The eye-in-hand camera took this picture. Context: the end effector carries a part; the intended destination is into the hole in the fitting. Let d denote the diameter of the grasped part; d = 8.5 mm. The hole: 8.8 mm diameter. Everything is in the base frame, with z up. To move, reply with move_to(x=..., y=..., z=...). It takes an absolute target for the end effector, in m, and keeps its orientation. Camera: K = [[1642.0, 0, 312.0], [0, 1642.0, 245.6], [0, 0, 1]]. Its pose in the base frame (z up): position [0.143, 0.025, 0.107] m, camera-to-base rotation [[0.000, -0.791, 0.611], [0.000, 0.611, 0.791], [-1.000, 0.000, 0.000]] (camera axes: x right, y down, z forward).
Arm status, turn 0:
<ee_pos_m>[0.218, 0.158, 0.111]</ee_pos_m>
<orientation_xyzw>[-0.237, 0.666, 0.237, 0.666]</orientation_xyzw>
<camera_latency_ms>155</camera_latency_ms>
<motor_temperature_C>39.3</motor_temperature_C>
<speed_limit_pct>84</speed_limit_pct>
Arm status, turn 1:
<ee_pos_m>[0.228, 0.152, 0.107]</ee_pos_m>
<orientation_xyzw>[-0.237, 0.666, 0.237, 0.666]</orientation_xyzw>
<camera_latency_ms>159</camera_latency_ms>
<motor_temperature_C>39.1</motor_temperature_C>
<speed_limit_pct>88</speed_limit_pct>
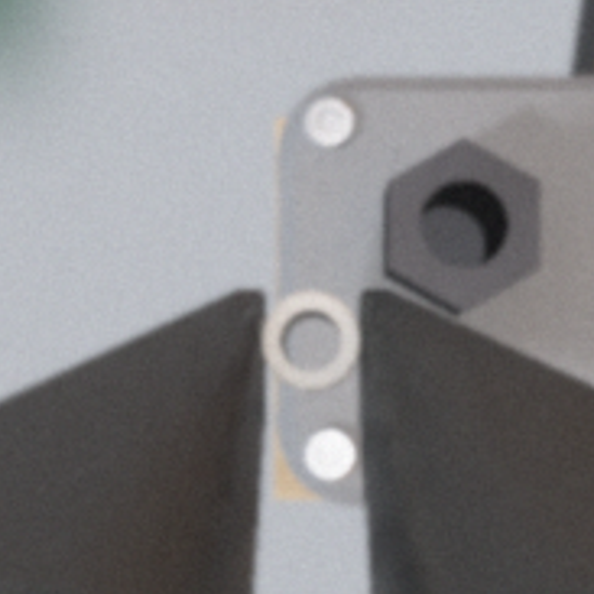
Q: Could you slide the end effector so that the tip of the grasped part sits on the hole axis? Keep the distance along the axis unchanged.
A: move_to(x=0.238, y=0.146, z=0.092)
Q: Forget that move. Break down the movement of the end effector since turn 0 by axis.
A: [0.010, -0.006, -0.004]
